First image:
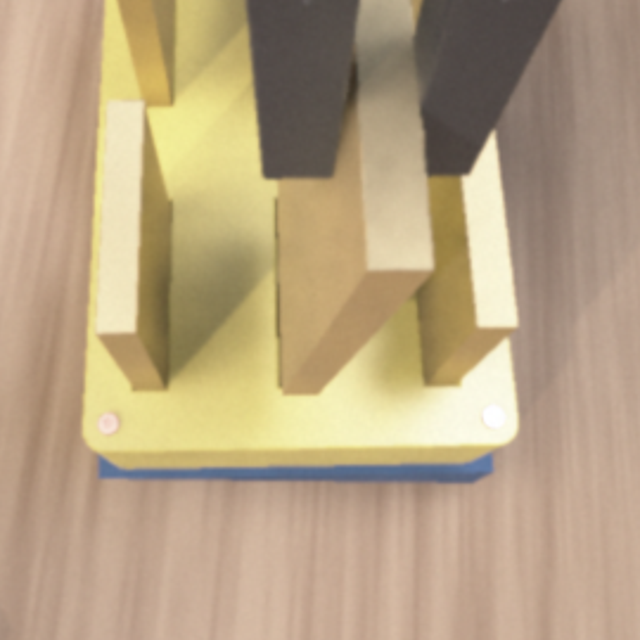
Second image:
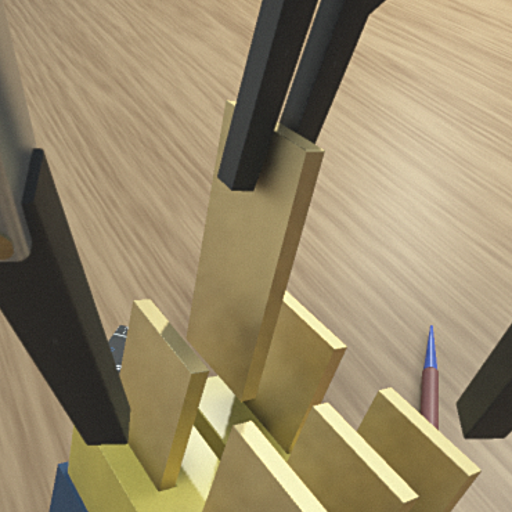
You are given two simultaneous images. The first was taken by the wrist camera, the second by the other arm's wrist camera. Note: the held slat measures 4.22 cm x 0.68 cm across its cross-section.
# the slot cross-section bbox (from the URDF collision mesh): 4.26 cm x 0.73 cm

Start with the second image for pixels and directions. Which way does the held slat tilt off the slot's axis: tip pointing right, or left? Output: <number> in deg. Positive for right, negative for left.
4
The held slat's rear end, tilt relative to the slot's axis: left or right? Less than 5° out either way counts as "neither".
neither
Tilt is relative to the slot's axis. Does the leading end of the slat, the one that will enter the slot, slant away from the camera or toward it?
away
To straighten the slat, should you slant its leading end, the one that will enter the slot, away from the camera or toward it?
toward
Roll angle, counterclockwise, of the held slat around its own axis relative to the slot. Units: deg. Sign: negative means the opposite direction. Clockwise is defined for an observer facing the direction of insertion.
0
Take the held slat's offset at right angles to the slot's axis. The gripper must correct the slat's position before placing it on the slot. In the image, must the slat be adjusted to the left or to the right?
To the right
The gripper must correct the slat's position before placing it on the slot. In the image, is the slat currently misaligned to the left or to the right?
To the left
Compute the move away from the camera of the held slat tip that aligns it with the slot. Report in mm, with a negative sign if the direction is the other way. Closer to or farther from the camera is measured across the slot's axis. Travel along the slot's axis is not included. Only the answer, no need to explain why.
-5.1
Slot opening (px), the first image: (293, 289)
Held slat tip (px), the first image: (296, 282)
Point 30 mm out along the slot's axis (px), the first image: (297, 250)
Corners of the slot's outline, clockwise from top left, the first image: (274, 198), (306, 198), (313, 387), (279, 387)
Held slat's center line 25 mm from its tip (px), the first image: (312, 247)
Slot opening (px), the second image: (208, 433)
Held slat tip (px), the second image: (219, 367)
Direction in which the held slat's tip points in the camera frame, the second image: [-0.19, 0.75, 0.64]
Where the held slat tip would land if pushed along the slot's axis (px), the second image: (201, 422)
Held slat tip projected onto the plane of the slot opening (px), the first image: (292, 318)
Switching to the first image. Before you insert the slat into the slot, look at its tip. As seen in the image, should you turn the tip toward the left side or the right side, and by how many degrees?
The right side, 4 degrees
